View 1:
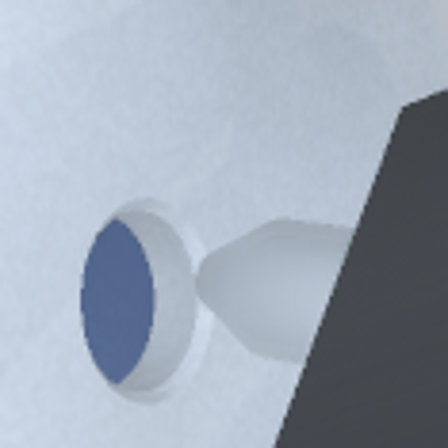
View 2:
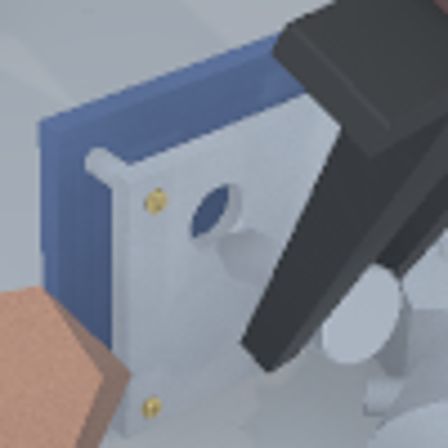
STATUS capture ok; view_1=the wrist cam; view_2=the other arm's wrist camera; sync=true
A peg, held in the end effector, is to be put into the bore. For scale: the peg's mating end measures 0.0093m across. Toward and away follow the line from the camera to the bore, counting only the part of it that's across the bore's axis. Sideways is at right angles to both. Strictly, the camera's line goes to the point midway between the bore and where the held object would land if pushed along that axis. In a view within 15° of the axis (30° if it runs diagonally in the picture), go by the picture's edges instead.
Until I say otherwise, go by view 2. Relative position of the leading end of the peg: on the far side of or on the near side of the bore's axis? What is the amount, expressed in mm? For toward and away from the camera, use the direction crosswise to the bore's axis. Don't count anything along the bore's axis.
far side, 1.8 mm
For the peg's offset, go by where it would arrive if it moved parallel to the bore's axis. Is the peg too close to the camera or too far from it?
Too far
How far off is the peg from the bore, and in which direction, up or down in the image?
3.2 mm down
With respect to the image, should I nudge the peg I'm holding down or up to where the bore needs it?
up
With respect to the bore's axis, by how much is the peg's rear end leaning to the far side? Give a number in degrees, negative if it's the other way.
-8
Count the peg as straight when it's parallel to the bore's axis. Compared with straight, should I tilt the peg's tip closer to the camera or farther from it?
Closer to the camera.
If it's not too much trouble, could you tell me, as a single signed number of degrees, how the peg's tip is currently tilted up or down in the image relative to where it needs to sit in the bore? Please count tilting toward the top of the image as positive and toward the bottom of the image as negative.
-4°
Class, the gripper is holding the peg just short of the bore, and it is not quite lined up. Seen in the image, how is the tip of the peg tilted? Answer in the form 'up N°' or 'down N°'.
down 4°
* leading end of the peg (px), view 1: (215, 278)
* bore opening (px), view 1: (150, 301)
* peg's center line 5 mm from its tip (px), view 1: (271, 287)
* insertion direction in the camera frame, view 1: [-0.84, 0.00, 0.54]
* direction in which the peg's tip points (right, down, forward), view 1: [-0.78, -0.13, 0.61]
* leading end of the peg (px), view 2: (225, 243)
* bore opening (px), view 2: (219, 218)
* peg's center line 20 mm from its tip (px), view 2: (297, 282)
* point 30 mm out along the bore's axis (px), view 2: (335, 295)
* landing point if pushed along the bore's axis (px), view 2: (214, 236)
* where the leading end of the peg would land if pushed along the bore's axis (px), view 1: (181, 278)
